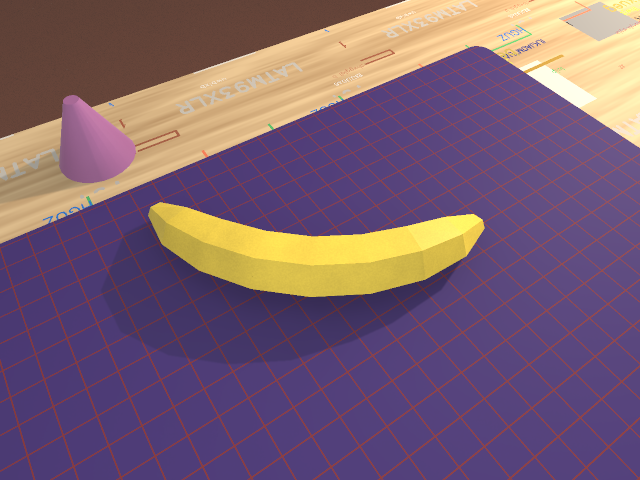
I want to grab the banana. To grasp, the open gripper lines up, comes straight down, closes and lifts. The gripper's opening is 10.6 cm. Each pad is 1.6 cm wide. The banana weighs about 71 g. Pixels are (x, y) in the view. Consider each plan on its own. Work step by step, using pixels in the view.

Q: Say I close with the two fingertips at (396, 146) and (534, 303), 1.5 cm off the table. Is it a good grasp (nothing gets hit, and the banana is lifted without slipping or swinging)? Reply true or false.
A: Way in: clear.
The fingers overlap it by 0.5 cm from their tips.
They meet a corner or a slope.
That's too steep for friction to hold.
Answer: false

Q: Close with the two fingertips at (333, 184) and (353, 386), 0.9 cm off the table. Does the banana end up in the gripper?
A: Way in: clear.
The fingers overlap it by 1.7 cm from their tips.
Width at the pads: 2.9 cm
Once gripped, the pads press on it head-on.
Weight: about 71 g
Center of mass: (313, 253), 1.5 cm horizontally from the middle of where it's gripped
The pads can hold that.
Answer: Yes.

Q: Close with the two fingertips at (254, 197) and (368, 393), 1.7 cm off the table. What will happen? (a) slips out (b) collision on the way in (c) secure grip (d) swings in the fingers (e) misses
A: Way in: clear.
The fingers overlap it by 0.9 cm from their tips.
They meet a corner or a slope.
That's too steep for friction to hold.
Answer: a

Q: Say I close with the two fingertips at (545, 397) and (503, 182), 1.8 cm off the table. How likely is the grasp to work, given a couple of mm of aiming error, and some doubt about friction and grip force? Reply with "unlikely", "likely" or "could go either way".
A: Way in: clear.
Between the pads: nothing. They close 1.4 cm to the side of it.
Answer: unlikely

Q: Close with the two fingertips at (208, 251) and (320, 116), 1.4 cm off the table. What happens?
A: Way in: a finger hits the banana at (213, 245).
Answer: A finger hits the banana on the way in.
